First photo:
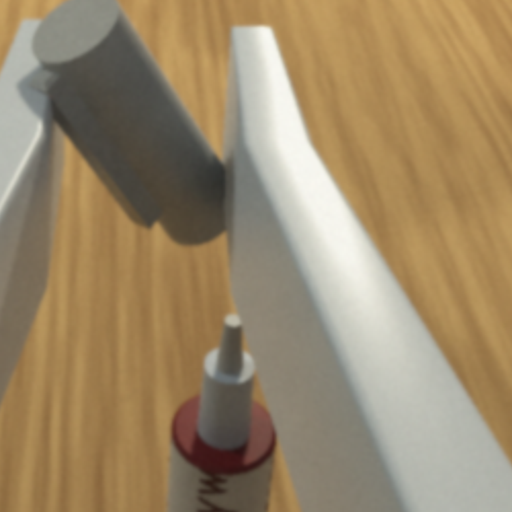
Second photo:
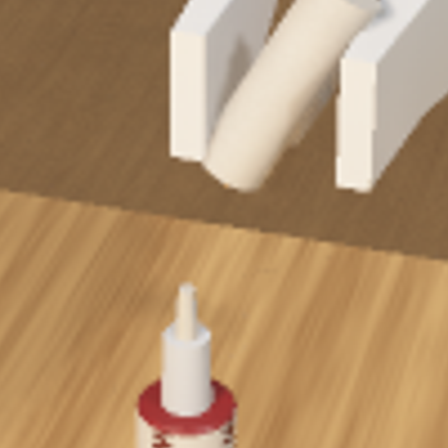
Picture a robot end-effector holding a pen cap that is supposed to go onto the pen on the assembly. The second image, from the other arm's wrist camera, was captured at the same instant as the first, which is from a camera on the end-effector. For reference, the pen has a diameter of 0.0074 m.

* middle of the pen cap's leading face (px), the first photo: x=203, y=211
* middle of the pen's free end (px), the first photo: x=233, y=320
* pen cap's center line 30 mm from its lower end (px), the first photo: x=81, y=36
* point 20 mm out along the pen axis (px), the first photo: x=244, y=193
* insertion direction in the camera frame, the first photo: [-0.04, 0.87, 0.49]
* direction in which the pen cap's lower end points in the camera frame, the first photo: [0.43, 0.68, 0.60]
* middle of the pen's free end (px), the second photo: x=187, y=289
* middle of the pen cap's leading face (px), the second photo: x=227, y=168
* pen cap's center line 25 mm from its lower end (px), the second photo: x=322, y=26
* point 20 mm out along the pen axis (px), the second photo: x=187, y=167
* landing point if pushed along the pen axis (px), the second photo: x=226, y=285
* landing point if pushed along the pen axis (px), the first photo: x=195, y=334

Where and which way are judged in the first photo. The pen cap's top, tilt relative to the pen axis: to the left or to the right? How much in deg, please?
left, 26°

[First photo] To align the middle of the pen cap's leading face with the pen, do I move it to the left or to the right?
right

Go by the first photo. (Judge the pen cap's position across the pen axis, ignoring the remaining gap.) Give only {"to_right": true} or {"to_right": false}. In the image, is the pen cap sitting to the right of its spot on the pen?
{"to_right": false}

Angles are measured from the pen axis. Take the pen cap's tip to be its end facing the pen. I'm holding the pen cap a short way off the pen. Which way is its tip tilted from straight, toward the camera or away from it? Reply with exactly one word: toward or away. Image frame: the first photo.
away

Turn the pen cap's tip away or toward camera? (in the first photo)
toward

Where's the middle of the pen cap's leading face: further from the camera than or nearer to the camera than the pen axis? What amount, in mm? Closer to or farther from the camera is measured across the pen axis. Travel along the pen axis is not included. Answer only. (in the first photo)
nearer, 3.1 mm

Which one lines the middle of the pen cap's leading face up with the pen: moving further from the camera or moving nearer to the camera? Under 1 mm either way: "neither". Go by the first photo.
further
